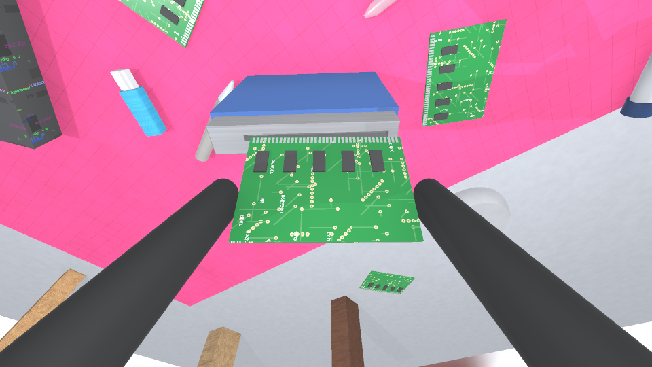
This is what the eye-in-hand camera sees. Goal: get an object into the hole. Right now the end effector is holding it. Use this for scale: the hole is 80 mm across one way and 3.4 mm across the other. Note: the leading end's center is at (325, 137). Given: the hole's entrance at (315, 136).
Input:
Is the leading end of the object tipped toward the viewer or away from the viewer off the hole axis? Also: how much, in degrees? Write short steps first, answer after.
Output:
Leading end at (325, 137)
50 mm back along its center line: (326, 228)
If it were straight, that would be at (325, 202)
The difference has a component of 31.9 px away from the viewer
At about 1.82 px/mm, that's 31.9 / 1.82 = 17.5 mm
Its back end leans asin(17.5 / 50) = 20° that way, so its leading end points toward the viewer
Final answer: 20° toward
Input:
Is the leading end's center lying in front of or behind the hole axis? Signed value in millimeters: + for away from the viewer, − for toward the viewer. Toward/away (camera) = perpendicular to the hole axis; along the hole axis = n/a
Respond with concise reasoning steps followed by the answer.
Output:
Leading end at (325, 137), hole at (315, 136)
Gap along the axis ≈ 6.9 mm
Pushed straight in, it lands at (325, 132)
Its miss has a component of 4.5 px toward the viewer
Scale that way ≈ 1.66 px/mm
Offset = 4.5 / 1.66 = 2.7 mm
Final answer: -2.7
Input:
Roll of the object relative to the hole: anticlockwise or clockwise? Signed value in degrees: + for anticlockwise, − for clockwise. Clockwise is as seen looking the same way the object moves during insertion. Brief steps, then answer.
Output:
Across its leading end, its midline runs from (254, 138) to (396, 137)
Matched to the hole, that would run from (254, 139) to (396, 136)
So it's rolled about 2° clockwise
Final answer: -2
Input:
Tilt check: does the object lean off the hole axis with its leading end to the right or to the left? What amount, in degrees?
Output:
1° left
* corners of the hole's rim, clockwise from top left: (243, 135), (388, 131), (387, 136), (245, 140)
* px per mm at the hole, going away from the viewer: 1.6
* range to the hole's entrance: 13.4 cm
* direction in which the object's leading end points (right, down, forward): [-0.01, -0.85, 0.52]
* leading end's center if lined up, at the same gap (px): (315, 142)
